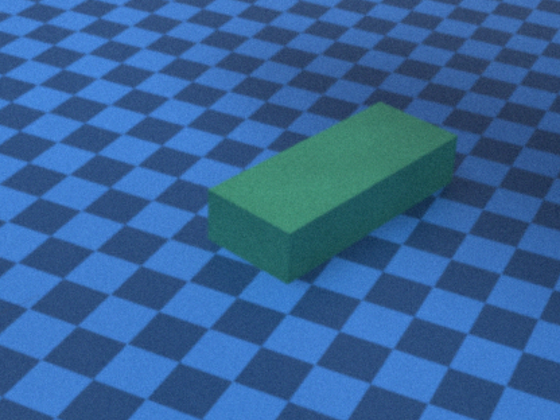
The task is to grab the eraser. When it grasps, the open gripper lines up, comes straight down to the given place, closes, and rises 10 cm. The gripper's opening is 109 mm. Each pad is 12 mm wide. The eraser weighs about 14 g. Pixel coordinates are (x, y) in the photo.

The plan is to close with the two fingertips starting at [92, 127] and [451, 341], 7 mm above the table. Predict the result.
It's held firmly, and lifts cleanly.
